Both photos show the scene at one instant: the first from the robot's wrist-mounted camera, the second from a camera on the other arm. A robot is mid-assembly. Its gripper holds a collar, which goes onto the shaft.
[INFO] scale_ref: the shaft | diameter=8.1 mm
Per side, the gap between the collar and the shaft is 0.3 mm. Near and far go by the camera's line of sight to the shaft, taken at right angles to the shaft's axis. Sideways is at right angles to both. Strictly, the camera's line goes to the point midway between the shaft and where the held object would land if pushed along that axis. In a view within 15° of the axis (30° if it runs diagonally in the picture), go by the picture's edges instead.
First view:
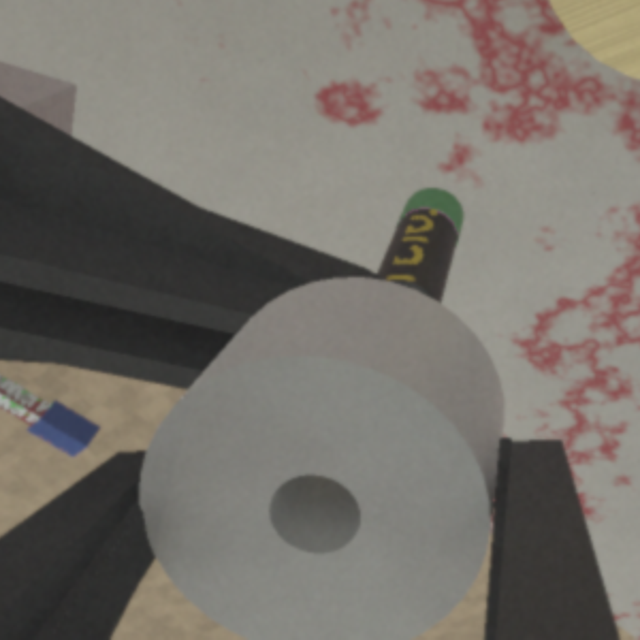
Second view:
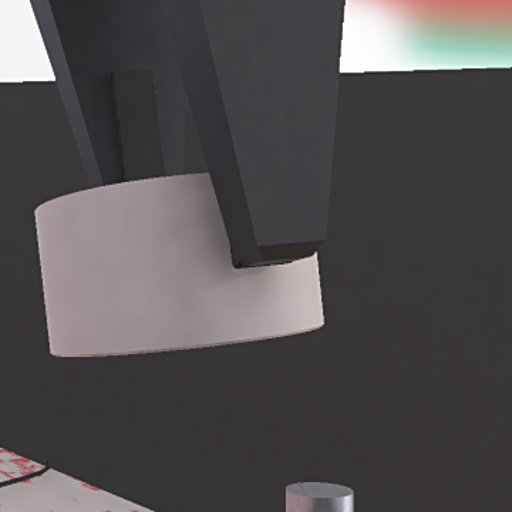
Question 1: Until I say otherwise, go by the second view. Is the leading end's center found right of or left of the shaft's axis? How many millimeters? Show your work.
Leading end at (186, 338), shaft at (319, 489)
Gap along the axis ≈ 18.4 mm
Pushed straight on, it lands at (186, 489)
Its miss has a component of 132.5 px left
Scale that way ≈ 8.26 px/mm
Offset = 132.5 / 8.26 = 16.0 mm
=> 16.0 mm left
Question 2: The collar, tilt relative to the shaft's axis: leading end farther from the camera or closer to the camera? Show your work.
If it were straight, the collar would be seen about 90° from end-on
It's seen about 86° from end-on
Its back end leans 90 - 86 = 4° closer to the camera, so its leading end points farther from the camera
=> Farther
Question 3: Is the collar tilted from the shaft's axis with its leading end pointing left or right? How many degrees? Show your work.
Leading end at (186, 338)
10 mm back along its center line: (178, 257)
If it were straight, that would be at (186, 257)
The difference has a component of 8.2 px left
At about 8.08 px/mm, that's 8.2 / 8.08 = 1.0 mm
Its back end leans asin(1.0 / 10) = 6° that way, so its leading end points right
=> 6° right
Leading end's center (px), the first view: (363, 408)
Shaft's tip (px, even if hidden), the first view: (368, 405)
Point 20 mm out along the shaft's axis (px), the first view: (330, 519)
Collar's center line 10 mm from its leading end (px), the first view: (337, 465)
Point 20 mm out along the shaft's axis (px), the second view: (318, 325)
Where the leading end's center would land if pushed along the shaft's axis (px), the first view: (395, 316)
